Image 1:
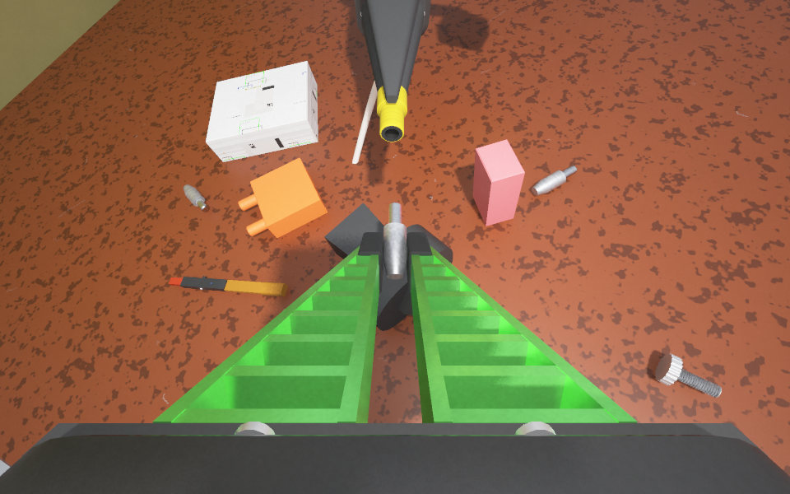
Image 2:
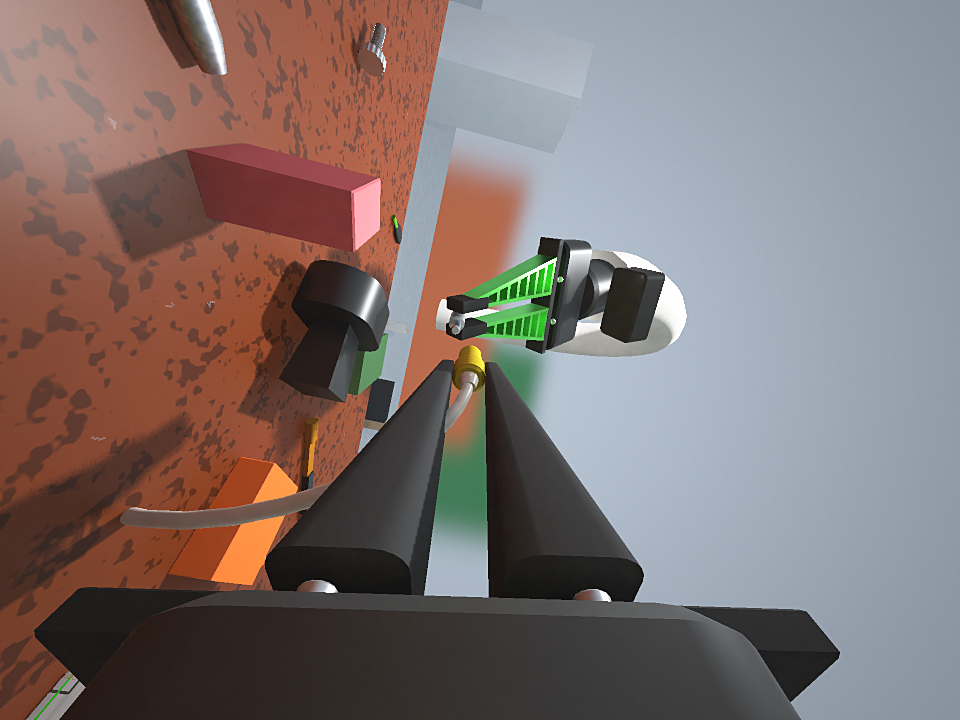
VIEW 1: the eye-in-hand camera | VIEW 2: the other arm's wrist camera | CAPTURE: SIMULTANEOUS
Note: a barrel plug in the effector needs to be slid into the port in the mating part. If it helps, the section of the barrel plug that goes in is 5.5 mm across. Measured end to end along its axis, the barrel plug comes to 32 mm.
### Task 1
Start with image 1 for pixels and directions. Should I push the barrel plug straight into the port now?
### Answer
Not yet. Move the barrel plug 1.4 mm to the left and 8.9 mm nearer to the camera. Then slide it straight in.

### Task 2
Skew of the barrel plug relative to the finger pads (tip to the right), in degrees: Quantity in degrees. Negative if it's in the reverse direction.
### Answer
0

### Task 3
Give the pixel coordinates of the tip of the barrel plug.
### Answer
(395, 204)

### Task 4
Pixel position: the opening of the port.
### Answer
(391, 133)

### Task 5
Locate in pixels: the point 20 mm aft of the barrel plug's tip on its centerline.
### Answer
(395, 248)

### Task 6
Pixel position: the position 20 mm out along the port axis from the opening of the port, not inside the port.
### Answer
(391, 171)

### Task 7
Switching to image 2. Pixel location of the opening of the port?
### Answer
(470, 355)

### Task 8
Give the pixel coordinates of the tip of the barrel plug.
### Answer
(455, 330)

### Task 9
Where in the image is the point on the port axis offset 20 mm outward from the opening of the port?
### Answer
(470, 339)

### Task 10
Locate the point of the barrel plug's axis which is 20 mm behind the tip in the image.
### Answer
(457, 319)

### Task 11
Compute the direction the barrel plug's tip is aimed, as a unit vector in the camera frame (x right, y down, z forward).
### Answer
[0.01, 0.42, -0.91]

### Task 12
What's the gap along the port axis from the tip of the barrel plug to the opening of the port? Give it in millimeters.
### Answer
29.9 mm

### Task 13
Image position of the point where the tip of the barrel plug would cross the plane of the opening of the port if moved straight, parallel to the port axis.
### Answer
(451, 351)

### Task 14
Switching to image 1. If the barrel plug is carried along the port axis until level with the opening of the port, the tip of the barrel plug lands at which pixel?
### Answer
(395, 148)

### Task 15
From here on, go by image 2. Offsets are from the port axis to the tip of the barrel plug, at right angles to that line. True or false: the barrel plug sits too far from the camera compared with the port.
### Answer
False

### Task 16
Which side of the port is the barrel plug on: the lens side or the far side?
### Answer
the lens side
